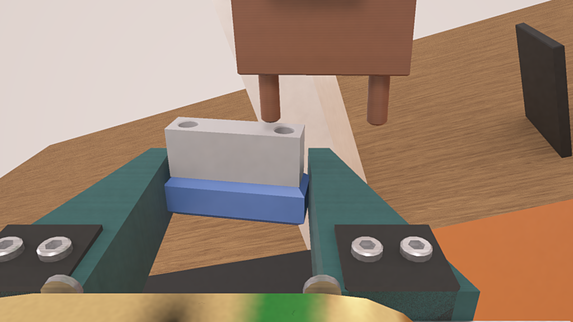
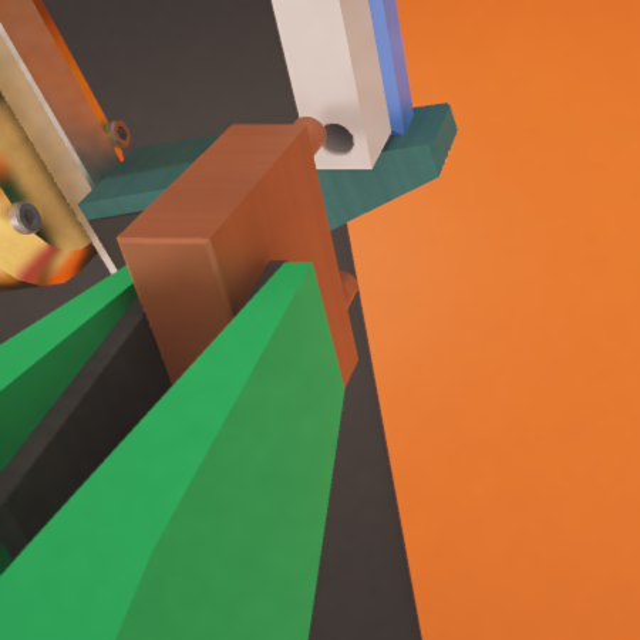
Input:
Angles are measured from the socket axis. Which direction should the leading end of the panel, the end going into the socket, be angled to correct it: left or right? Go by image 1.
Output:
left
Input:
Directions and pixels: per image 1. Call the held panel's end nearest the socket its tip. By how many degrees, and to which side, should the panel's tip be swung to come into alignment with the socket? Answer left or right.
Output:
2 degrees, left
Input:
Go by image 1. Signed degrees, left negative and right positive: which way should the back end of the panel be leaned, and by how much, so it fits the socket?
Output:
+2°
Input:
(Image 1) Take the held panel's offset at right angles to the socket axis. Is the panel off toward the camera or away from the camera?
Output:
toward the camera
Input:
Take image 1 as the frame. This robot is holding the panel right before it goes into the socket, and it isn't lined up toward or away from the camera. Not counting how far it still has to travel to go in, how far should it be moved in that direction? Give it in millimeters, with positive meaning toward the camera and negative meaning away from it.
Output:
-6 mm
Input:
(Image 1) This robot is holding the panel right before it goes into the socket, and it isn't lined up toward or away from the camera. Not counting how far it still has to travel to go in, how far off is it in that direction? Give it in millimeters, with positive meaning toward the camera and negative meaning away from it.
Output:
+6 mm
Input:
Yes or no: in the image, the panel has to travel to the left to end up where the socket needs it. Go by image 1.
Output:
Yes
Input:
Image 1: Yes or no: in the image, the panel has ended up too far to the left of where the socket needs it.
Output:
No
